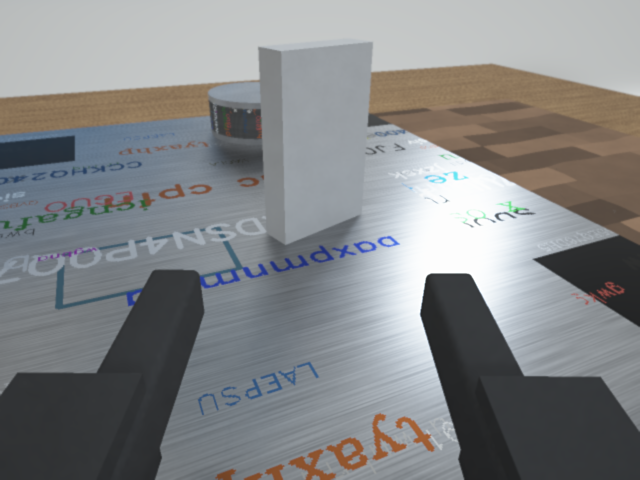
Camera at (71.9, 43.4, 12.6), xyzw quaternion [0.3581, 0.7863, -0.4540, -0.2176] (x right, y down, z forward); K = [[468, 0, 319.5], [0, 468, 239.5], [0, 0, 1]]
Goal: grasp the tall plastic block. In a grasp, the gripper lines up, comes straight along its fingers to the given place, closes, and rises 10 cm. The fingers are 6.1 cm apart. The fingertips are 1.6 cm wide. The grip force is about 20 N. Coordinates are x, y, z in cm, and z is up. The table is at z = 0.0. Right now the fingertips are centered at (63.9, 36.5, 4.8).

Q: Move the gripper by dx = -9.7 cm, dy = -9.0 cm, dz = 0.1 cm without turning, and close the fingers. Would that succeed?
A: Yes.

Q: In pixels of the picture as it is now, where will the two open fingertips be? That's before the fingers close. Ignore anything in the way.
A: (247, 140) and (364, 141)

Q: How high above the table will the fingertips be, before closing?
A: 5.0 cm
